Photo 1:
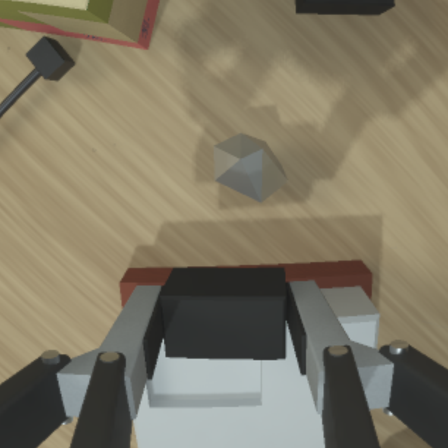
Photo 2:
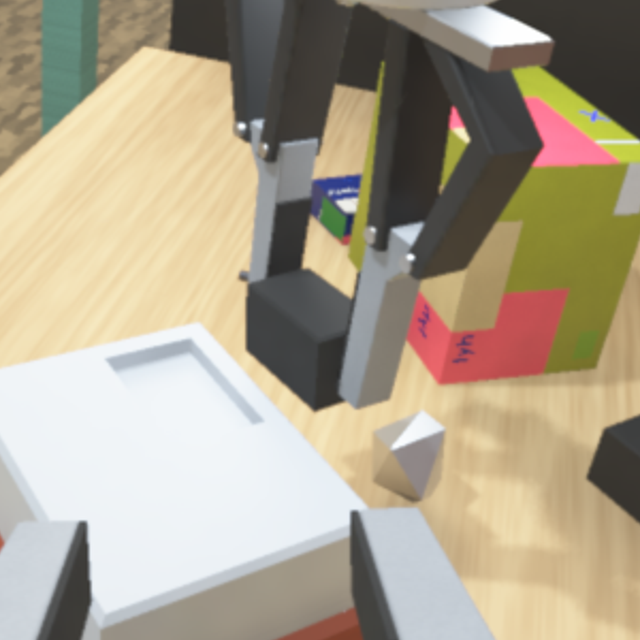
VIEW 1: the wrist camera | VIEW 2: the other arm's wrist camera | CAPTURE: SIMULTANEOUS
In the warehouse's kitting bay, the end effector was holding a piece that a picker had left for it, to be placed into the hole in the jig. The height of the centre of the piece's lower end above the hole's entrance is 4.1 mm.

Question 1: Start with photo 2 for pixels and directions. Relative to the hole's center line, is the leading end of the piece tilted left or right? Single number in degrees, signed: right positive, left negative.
5

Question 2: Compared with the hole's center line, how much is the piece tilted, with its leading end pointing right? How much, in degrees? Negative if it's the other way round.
5

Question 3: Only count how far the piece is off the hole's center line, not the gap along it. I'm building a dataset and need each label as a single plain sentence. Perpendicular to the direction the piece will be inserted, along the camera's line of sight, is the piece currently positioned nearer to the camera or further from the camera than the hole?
It is positioned further from the camera.

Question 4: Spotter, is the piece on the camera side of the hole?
No

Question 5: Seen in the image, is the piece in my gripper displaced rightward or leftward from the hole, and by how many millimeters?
Rightward, 37 mm

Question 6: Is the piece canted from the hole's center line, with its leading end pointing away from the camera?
no
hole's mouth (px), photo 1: (202, 377)
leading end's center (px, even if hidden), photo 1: (230, 295)
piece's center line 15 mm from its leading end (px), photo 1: (226, 315)
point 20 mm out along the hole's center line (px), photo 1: (200, 406)
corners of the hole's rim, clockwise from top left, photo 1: (140, 345), (260, 342), (261, 405), (149, 407)
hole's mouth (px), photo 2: (182, 389)
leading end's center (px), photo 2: (309, 372)
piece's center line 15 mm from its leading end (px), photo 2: (311, 329)
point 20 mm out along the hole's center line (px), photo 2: (187, 333)
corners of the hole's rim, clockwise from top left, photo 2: (103, 358), (190, 337), (265, 421), (173, 448)
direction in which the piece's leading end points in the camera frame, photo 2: [-0.03, 0.87, 0.48]
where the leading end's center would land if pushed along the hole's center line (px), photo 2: (307, 383)
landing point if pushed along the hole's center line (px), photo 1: (230, 291)

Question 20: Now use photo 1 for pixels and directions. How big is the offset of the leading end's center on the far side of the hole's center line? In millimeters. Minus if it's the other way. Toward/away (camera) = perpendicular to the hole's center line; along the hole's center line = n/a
-38

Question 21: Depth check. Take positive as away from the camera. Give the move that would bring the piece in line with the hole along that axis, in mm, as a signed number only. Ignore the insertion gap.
+38
